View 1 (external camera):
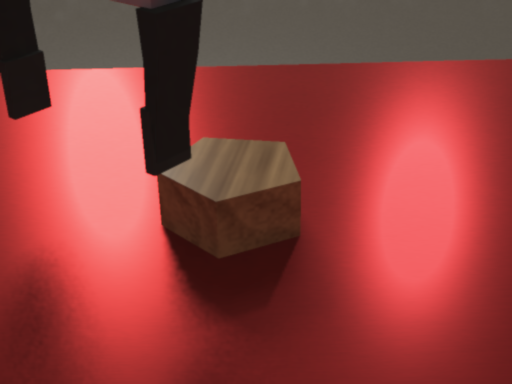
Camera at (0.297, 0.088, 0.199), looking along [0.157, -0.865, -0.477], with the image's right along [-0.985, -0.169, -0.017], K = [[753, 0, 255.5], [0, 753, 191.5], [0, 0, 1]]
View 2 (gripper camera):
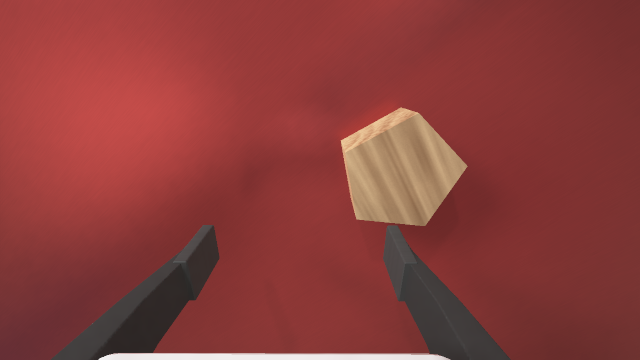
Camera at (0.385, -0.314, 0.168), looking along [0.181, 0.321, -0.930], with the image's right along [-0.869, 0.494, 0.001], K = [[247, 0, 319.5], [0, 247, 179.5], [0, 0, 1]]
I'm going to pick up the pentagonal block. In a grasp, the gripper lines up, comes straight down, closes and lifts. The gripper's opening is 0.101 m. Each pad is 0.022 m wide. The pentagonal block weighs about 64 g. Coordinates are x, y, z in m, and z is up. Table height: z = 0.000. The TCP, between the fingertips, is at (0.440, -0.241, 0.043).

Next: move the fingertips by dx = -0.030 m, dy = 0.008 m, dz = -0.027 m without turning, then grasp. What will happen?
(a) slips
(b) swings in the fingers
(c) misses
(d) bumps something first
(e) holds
d

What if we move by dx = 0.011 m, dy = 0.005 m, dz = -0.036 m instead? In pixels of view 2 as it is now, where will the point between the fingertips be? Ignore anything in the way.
(295, 224)

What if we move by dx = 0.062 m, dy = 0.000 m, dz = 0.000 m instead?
(219, 281)

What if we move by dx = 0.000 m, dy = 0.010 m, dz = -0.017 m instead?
(310, 238)

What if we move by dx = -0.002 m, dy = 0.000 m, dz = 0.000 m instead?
(304, 240)

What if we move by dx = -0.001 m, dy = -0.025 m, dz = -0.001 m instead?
(280, 208)

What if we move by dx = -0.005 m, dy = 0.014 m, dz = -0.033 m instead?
(319, 226)
